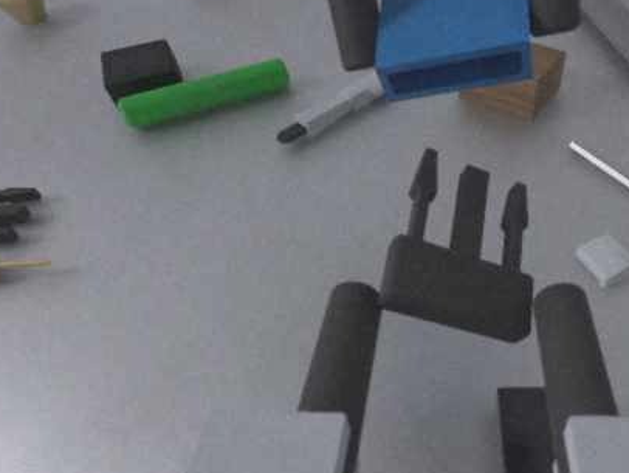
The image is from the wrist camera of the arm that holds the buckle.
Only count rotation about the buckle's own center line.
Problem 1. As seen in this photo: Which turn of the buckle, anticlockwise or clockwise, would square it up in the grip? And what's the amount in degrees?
Anticlockwise, 23°
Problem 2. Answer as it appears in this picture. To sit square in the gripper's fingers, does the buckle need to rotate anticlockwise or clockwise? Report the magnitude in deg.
Anticlockwise, 23°
